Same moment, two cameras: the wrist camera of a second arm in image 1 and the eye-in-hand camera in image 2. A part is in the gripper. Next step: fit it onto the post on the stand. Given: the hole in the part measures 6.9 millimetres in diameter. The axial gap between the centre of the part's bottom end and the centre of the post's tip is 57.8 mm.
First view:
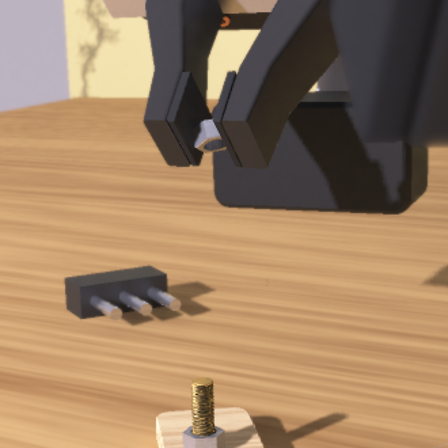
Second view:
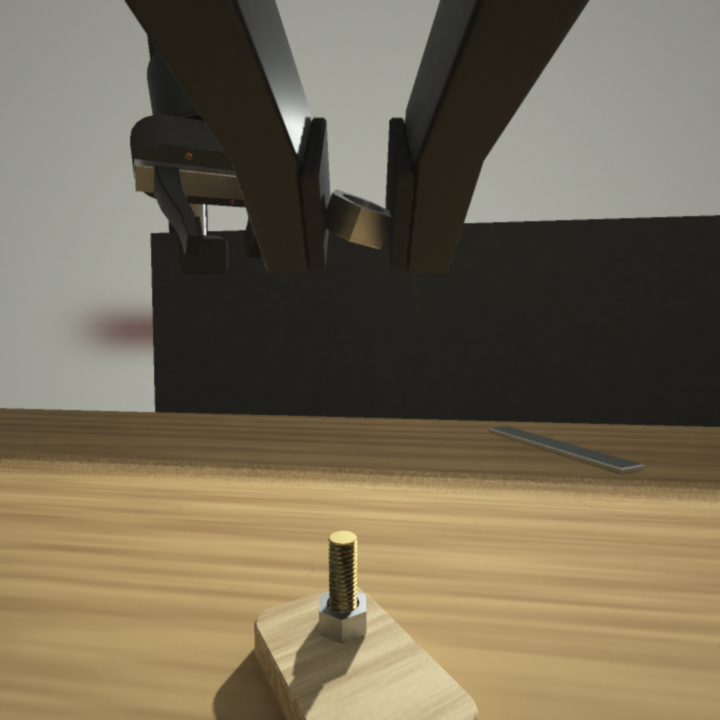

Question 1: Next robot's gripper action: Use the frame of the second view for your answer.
Swing the part's tail end 20° to the left and 25° away from the viewer, pivoting on its leading end. Move the part 1.8 mm to the left and 18.7 mm away from the viewer. Then guide it straight on.
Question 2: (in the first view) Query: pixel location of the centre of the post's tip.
(202, 380)
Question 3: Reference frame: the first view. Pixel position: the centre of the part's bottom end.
(216, 144)
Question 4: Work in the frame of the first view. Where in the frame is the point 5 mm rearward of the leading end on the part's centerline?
(212, 126)
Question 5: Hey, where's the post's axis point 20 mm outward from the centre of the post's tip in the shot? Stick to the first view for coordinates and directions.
(199, 305)
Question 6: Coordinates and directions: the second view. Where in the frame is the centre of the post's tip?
(342, 537)
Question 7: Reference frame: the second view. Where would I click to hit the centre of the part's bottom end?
(352, 234)
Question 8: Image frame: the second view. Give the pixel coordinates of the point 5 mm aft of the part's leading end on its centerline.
(363, 203)
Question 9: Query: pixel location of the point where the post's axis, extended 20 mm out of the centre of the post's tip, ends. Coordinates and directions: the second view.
(342, 441)
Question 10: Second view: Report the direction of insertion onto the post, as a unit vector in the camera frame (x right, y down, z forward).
[0.00, 1.00, 0.05]
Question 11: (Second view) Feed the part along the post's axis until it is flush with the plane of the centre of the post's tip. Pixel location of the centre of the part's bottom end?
(352, 590)
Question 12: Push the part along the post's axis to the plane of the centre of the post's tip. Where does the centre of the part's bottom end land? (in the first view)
(221, 358)
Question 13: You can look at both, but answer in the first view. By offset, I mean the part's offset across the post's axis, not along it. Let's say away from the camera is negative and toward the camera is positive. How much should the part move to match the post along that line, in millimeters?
+18.0 mm
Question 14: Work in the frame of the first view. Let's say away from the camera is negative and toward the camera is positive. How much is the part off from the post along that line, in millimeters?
-18.0 mm
